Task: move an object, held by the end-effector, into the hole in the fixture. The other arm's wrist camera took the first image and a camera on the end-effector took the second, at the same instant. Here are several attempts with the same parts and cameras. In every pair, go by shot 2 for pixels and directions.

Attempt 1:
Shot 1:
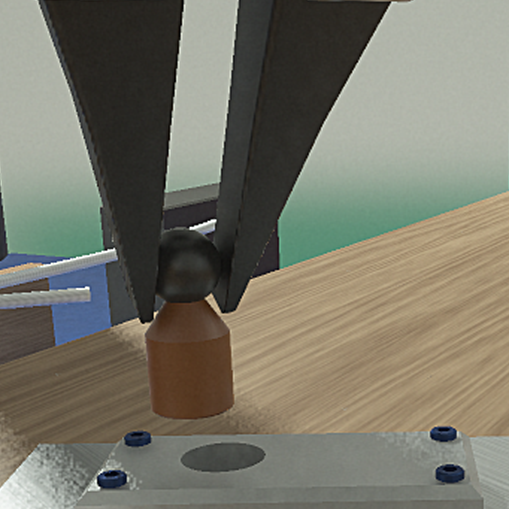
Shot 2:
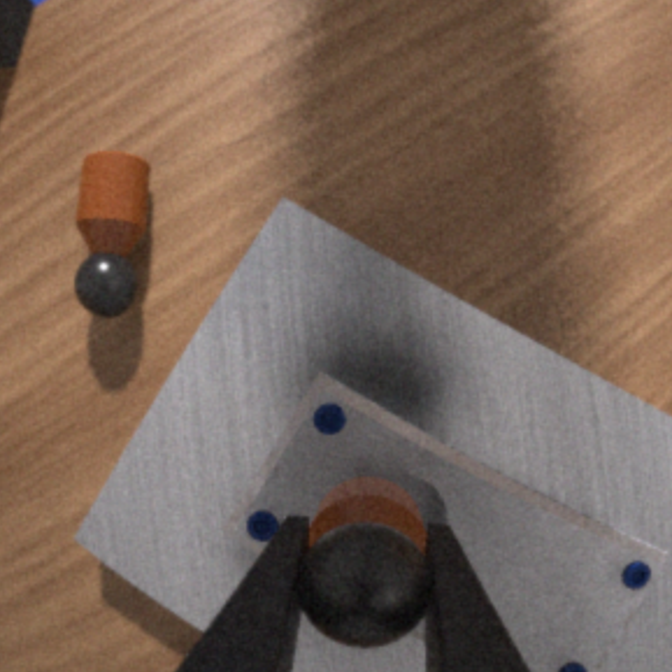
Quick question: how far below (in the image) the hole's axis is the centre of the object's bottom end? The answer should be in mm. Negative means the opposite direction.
-1.5

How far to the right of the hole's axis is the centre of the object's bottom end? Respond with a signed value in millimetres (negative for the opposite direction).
-4.6
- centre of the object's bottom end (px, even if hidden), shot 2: x=368, y=526
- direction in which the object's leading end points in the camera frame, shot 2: [-0.01, 0.29, 0.96]
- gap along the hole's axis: 10.2 mm

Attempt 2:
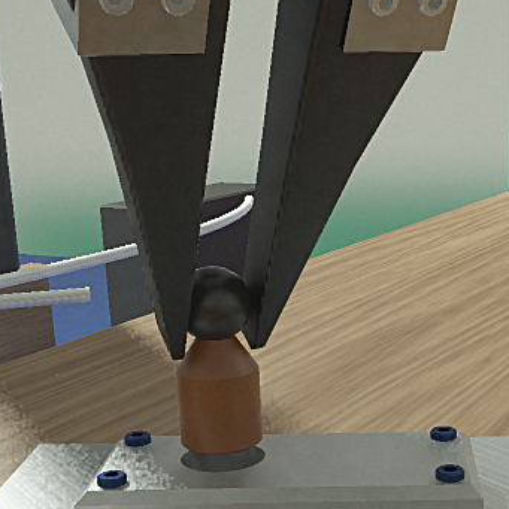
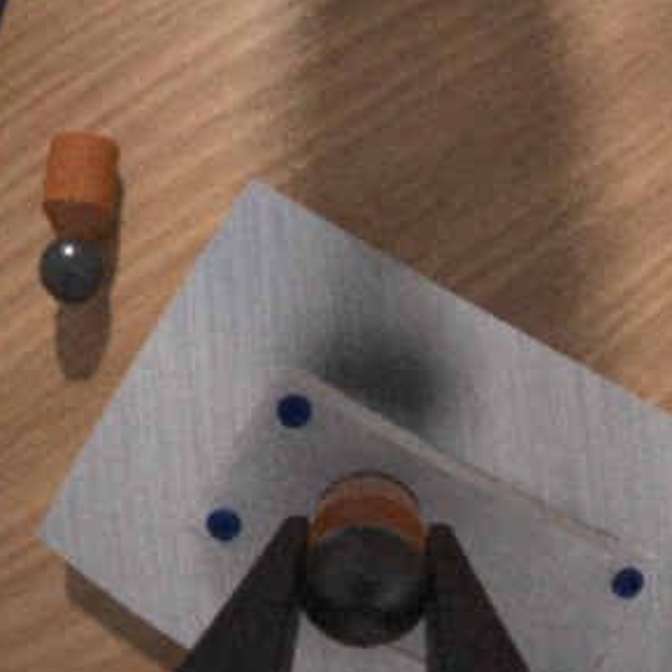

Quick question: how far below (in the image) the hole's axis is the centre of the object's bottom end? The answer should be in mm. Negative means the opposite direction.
0.0

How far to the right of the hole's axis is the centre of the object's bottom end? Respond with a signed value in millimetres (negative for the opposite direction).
0.0
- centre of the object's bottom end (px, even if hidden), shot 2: x=368, y=526
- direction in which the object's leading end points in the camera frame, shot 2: [-0.01, 0.29, 0.96]
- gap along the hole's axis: 3.1 mm

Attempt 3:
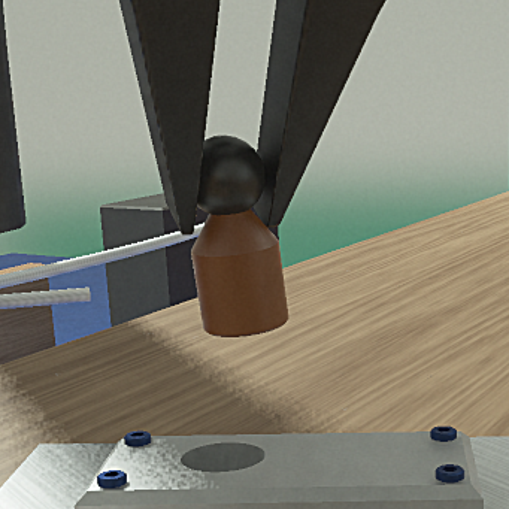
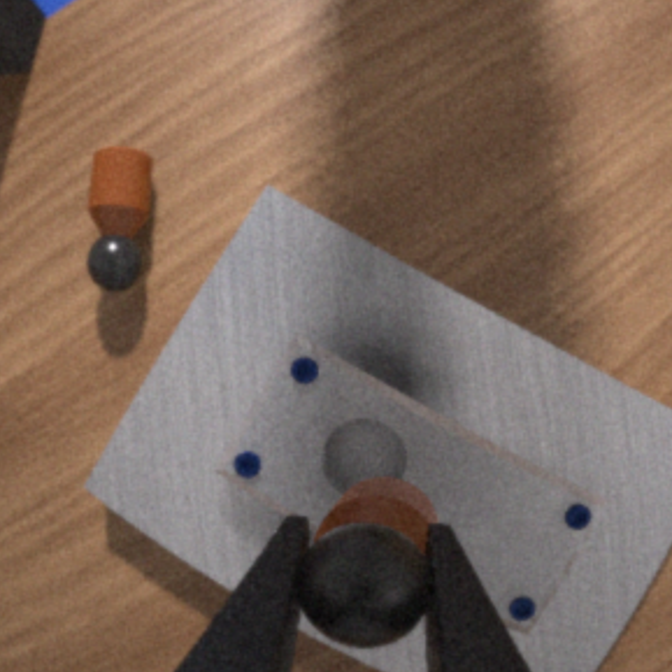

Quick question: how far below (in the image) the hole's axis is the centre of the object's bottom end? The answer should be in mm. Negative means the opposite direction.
6.5

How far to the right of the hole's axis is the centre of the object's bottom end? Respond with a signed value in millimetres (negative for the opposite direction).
3.5
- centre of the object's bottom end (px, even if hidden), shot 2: x=384, y=526
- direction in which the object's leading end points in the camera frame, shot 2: [0.09, 0.29, 0.95]
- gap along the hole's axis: 26.2 mm

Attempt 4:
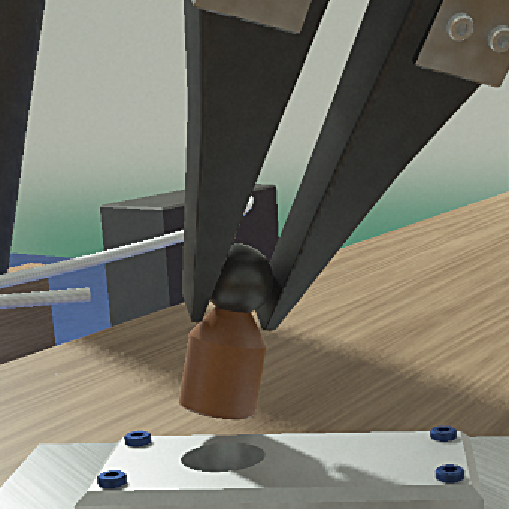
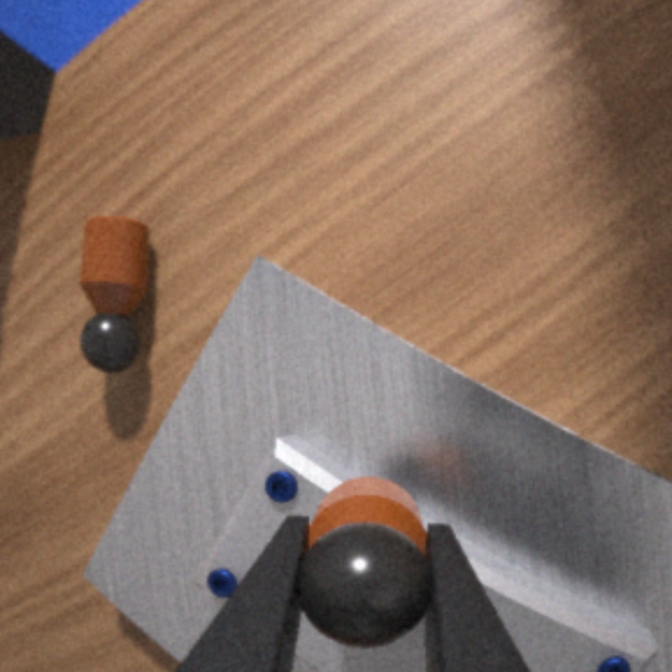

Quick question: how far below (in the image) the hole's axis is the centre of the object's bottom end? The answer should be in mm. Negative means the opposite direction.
-12.6

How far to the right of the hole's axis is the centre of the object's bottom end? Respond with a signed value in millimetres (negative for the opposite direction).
4.2
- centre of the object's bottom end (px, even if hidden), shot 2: x=368, y=526
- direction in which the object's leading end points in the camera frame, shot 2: [-0.01, 0.29, 0.96]
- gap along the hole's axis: 5.1 mm

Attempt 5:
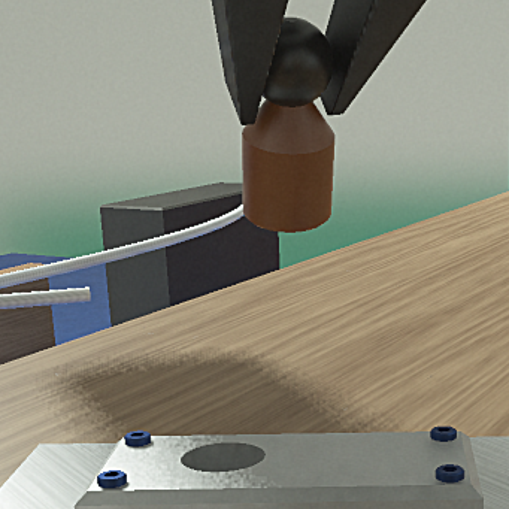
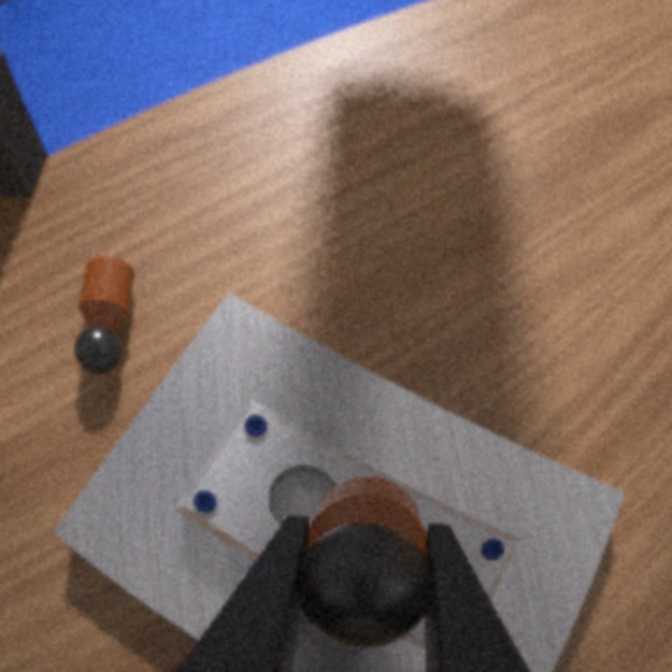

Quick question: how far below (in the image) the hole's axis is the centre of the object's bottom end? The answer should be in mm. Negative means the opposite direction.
10.3

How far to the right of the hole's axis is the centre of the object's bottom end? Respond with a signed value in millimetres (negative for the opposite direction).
10.8
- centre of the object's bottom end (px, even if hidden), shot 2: x=368, y=526
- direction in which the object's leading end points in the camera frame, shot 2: [-0.01, 0.29, 0.96]
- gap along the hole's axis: 45.9 mm

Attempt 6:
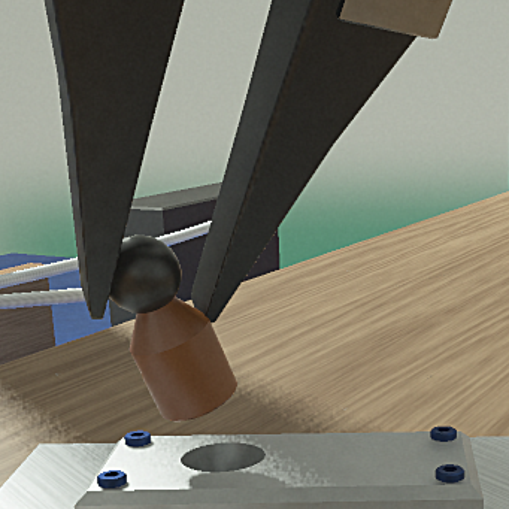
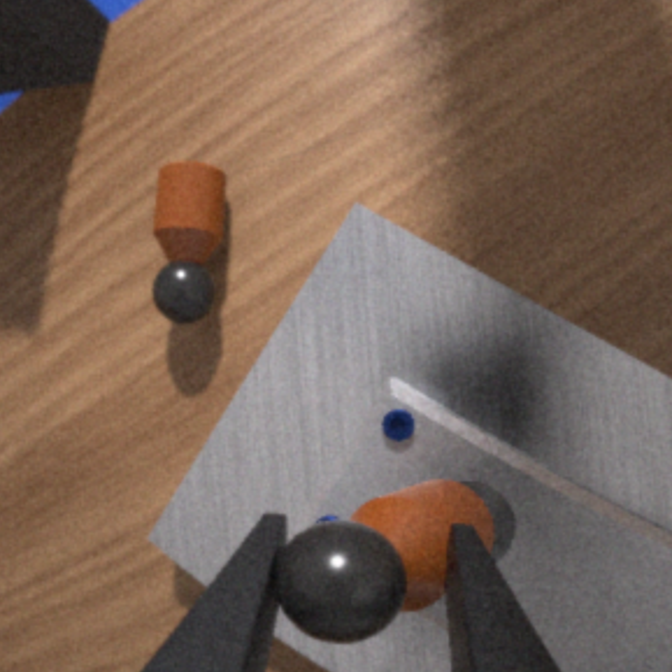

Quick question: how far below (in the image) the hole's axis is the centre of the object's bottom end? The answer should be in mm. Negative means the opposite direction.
-2.5

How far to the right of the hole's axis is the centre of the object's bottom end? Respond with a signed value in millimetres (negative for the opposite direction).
-2.8
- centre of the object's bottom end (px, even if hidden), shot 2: x=443, y=530
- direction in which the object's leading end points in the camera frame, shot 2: [0.49, 0.26, 0.83]
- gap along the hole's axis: 11.1 mm
